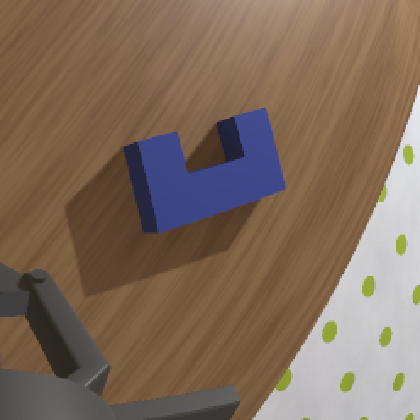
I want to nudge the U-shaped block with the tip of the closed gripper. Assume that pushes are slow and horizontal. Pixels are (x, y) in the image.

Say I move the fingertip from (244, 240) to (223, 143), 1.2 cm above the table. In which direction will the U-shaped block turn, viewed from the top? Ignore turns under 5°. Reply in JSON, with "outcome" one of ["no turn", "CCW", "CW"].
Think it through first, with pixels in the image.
In the image, it goes mostly up.
The center of mass is at (209, 174).
The push's line passes right of the center of mass.
Pushing up, right of the center of mass, turns it counterclockwise.
Answer: {"outcome": "CCW"}
